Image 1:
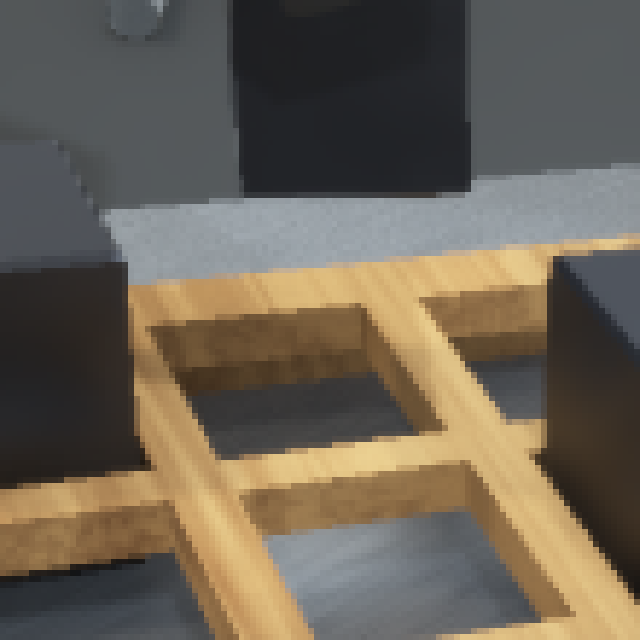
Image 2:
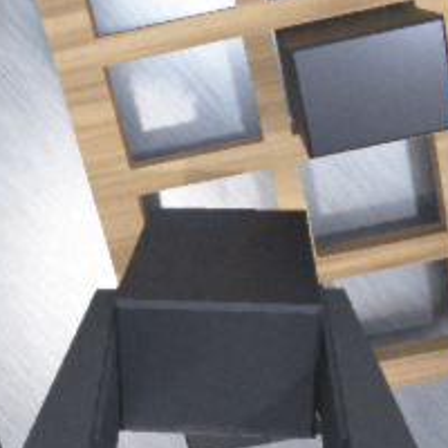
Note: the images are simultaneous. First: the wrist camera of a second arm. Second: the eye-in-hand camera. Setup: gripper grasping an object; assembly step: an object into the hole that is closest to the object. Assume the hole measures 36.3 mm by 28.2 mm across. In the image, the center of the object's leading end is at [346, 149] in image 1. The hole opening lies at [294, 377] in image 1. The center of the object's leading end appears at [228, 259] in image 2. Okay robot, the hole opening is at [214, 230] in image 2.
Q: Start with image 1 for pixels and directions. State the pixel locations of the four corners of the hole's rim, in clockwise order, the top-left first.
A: [145, 325], [361, 302], [449, 431], [218, 461]
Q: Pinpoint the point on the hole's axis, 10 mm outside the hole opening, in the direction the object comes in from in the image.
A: [292, 305]
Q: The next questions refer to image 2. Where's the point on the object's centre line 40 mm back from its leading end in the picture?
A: [217, 369]
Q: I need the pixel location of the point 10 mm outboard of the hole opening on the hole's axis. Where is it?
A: [214, 245]
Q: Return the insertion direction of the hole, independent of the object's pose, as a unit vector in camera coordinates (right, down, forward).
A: [0.00, -0.25, 0.97]
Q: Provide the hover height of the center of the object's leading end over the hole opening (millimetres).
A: 31.9 mm
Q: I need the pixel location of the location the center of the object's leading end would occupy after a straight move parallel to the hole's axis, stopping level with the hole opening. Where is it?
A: [226, 207]
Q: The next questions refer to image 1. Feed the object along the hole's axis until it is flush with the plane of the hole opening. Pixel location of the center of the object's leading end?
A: [349, 388]
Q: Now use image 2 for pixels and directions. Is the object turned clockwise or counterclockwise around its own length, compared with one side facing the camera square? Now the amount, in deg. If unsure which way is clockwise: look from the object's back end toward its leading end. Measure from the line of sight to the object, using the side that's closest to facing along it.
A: Counterclockwise, 5°
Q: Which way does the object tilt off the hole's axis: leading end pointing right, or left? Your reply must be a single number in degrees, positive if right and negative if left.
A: 3
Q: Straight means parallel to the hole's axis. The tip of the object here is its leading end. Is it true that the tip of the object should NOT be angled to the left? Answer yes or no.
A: no
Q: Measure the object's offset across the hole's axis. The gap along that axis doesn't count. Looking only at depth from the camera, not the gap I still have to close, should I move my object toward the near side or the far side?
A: Toward the far side.
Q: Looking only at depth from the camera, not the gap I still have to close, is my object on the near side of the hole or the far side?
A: It's on the near side.
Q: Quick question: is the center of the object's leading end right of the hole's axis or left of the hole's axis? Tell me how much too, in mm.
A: Right, 3.3 mm
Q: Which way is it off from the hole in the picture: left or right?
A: Right
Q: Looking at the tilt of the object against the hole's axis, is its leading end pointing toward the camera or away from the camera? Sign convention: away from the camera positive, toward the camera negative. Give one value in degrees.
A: -1
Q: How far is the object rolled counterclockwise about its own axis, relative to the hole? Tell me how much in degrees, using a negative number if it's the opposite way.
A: -12
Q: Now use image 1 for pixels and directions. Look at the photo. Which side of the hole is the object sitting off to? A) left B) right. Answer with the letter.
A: B
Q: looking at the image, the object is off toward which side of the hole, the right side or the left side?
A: the right side
